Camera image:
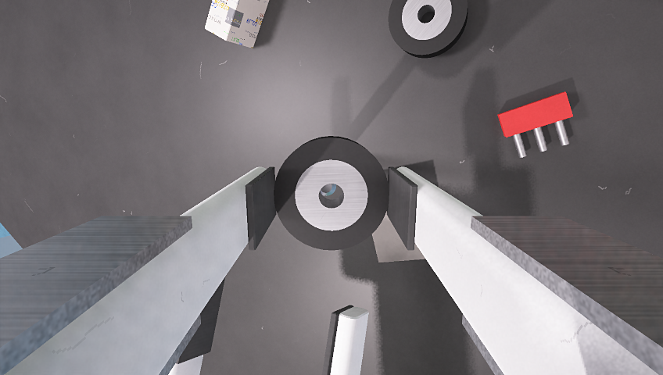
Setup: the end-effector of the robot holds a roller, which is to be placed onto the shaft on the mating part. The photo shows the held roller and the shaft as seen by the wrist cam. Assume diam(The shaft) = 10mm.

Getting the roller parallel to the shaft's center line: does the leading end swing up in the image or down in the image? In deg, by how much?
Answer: 0°

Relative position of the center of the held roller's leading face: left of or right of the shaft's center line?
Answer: right

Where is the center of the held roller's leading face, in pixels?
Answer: (331, 188)

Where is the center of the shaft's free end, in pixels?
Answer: (325, 186)

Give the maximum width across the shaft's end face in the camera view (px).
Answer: 12 px

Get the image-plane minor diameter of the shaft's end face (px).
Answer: 12 px

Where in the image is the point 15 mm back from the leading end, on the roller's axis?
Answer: (331, 195)

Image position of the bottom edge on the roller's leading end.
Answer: (331, 237)

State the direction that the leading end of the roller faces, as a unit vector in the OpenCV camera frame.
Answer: [0.00, -0.20, 0.98]

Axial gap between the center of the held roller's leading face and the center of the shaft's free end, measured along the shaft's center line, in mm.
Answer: Can't tell exactly from nearly end-on: about 0 to 17 mm. A look from the side would settle it.

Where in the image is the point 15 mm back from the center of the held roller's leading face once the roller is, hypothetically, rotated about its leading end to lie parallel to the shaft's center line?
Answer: (330, 195)

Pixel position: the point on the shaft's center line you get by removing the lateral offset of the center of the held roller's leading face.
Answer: (325, 187)

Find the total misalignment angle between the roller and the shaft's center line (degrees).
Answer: 2°

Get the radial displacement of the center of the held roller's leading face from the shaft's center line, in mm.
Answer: 3 mm
